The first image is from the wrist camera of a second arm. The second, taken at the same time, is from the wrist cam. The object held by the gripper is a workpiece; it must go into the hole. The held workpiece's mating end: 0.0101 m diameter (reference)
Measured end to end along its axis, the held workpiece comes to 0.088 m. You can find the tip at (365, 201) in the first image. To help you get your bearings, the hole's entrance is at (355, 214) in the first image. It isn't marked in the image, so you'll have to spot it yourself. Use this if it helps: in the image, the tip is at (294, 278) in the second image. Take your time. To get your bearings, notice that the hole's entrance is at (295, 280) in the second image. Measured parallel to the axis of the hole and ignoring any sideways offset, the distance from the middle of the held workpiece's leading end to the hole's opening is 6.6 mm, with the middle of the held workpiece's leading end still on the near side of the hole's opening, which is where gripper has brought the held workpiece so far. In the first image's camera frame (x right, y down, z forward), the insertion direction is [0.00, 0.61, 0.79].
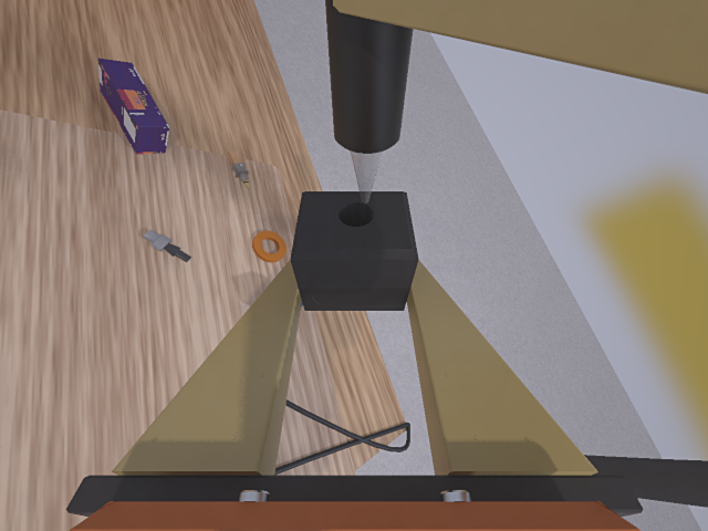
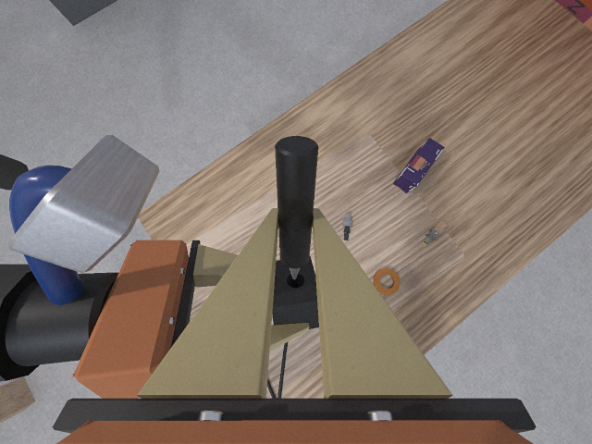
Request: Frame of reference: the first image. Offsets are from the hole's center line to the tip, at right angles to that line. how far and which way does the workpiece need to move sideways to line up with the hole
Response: 2.9 mm left
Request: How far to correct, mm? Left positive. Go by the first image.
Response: 2.9 mm
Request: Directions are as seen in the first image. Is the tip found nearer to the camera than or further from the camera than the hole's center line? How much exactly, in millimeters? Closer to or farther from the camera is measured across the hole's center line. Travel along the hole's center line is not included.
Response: Nearer, 1.3 mm
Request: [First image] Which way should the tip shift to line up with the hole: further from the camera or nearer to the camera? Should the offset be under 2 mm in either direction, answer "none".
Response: none
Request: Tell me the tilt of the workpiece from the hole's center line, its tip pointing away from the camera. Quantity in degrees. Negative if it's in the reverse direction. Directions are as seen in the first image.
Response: -1
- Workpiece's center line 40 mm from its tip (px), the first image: (369, 42)
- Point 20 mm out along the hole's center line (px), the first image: (356, 159)
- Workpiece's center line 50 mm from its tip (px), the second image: (295, 218)
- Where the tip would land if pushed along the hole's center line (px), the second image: (294, 284)
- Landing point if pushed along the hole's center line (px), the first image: (364, 217)
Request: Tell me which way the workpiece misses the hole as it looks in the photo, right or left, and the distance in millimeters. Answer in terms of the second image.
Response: Left, 0.9 millimeters
